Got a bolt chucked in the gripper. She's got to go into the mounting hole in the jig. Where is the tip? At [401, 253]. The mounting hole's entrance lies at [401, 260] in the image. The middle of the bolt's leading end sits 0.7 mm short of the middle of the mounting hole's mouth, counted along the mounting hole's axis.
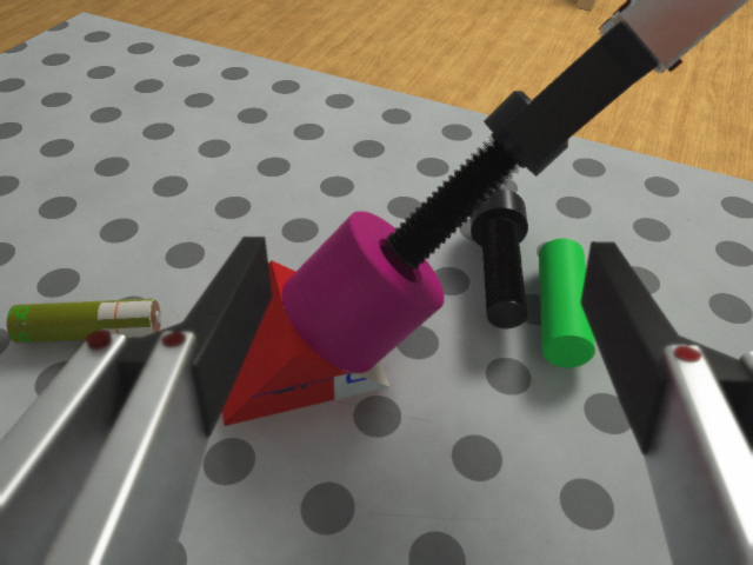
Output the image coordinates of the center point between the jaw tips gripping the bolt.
[522, 141]

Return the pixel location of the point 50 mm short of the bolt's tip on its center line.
[486, 171]

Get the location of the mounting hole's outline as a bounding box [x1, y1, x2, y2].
[382, 242, 418, 280]

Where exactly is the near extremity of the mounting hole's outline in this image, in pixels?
[394, 266]

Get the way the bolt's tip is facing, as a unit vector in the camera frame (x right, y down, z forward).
[-0.68, 0.65, 0.32]

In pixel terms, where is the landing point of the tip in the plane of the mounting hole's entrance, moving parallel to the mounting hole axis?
[400, 254]

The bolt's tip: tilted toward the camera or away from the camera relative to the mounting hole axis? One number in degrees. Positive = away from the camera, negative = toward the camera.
-3

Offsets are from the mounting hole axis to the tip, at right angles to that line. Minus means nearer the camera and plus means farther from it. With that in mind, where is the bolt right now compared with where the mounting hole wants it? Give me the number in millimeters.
+5.3 mm

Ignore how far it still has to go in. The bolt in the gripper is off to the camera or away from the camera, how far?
Away from the camera, 5.3 mm.

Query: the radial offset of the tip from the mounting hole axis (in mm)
5.8 mm
